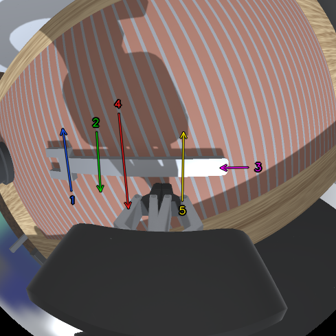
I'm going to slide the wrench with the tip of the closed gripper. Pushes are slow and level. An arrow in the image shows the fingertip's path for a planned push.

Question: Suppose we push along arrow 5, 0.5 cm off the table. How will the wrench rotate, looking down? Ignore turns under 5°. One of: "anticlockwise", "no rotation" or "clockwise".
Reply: anticlockwise
